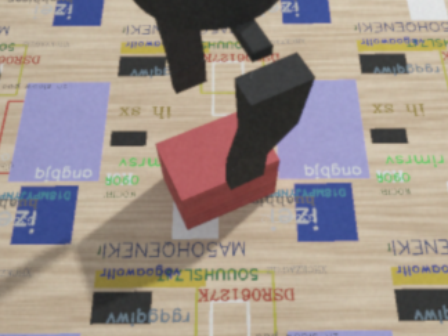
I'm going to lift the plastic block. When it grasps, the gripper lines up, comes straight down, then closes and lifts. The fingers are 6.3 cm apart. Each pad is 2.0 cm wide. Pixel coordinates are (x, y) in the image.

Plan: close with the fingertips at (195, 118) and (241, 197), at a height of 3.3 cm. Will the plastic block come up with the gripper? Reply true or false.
true
